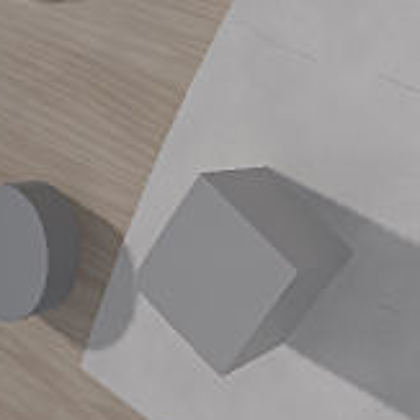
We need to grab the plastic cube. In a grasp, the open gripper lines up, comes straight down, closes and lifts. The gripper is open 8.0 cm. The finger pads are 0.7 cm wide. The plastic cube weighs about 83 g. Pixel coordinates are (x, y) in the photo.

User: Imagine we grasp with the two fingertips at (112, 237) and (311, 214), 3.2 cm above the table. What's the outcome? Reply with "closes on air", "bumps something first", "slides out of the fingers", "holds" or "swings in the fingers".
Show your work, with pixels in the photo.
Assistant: Way in: clear.
The fingers overlap it by 1.3 cm from their tips.
They meet a corner or a slope.
That's too steep for friction to hold.
Answer: slides out of the fingers
